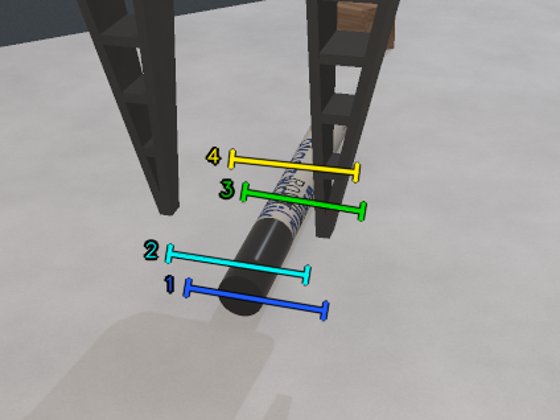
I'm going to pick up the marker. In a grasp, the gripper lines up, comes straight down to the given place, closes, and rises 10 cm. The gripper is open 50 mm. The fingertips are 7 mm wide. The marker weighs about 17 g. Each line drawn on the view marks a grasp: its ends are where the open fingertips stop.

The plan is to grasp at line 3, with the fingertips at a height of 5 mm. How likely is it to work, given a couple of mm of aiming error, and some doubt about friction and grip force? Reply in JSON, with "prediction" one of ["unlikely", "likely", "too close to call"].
{"prediction": "likely"}
